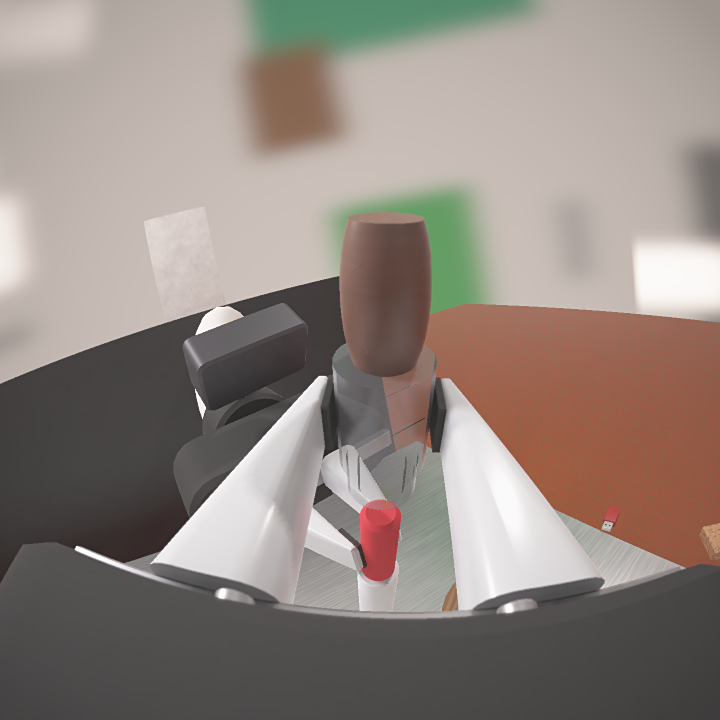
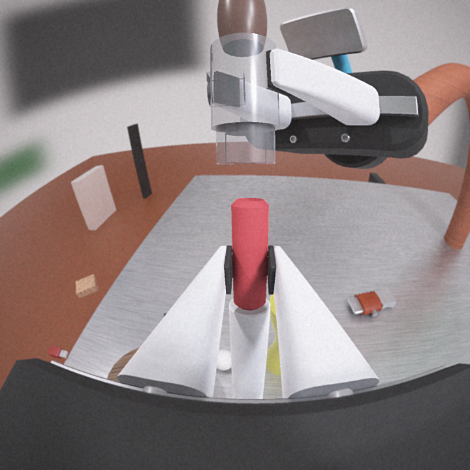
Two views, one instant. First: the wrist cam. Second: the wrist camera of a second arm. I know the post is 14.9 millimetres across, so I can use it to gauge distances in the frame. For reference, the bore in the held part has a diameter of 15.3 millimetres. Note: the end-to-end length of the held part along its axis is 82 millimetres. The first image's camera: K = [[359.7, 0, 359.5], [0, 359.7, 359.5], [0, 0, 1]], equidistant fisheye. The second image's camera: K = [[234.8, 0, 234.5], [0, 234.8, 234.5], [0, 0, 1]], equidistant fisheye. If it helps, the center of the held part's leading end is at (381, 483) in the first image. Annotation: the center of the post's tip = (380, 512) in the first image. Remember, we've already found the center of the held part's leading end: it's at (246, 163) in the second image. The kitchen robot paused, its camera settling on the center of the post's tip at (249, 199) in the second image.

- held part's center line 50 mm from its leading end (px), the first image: (384, 351)
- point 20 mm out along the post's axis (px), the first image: (382, 477)
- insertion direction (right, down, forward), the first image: [0.02, 0.85, 0.52]
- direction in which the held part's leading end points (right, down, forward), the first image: [0.02, 0.85, 0.52]
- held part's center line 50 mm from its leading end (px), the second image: (243, 44)
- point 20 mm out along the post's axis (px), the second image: (249, 148)
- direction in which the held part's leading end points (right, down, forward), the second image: [0.02, 0.96, 0.28]
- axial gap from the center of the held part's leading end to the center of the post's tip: 14.1 mm
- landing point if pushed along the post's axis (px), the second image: (246, 200)
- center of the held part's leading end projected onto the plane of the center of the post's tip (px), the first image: (380, 507)
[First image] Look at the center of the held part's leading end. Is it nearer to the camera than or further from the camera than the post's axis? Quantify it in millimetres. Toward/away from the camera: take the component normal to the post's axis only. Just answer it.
further, 2.2 mm
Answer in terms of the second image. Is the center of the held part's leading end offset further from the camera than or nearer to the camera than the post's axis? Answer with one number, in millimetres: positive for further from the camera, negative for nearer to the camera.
-1.7
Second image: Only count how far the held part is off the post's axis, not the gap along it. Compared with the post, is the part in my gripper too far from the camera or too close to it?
It's too close to the camera.
